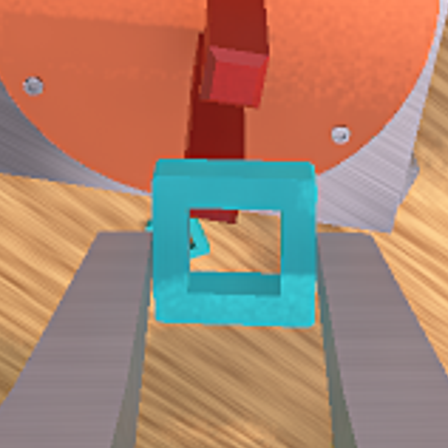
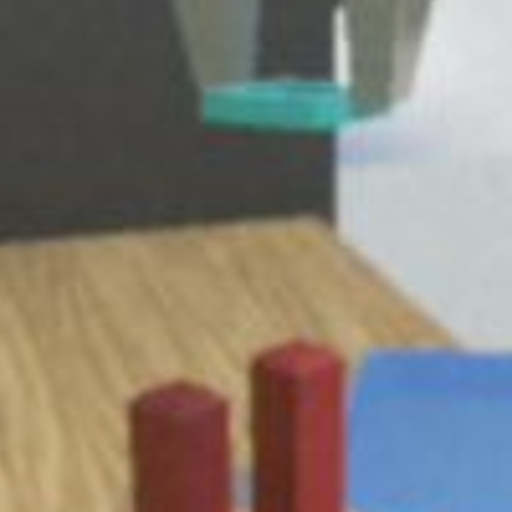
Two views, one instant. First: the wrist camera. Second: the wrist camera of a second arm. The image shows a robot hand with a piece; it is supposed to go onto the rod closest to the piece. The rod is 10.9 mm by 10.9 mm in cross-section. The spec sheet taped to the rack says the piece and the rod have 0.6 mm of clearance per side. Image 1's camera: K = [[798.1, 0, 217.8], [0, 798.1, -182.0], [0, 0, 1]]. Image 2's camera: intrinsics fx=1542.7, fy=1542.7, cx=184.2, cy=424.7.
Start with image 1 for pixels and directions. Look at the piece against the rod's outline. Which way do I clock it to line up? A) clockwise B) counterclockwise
A
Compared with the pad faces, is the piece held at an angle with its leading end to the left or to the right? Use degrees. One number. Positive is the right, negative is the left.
1.8
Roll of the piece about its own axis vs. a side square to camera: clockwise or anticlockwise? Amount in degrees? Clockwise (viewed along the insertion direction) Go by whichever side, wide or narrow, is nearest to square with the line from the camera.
2.5° anticlockwise
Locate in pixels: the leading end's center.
x=234, y=231
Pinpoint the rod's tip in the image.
x=234, y=83
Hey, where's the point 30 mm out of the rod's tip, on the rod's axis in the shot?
x=234, y=201
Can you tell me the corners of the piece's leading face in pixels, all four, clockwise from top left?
x=155, y=156, x=314, y=160, x=312, y=303, x=158, y=298
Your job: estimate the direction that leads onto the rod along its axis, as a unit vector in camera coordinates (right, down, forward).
[0.02, -0.23, 0.97]
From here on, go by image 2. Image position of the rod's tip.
x=297, y=348
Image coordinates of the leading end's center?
x=298, y=117
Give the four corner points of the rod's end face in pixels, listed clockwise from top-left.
x=262, y=348, x=296, y=337, x=331, y=348, x=297, y=360
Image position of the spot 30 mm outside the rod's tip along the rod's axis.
x=296, y=159
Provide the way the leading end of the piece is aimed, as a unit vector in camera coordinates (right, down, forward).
[0.01, 0.95, 0.31]
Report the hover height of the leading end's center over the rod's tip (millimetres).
36.2
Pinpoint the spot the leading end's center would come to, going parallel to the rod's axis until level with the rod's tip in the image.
x=299, y=347
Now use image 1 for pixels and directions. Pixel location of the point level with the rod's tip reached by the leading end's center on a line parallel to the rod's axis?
x=234, y=80
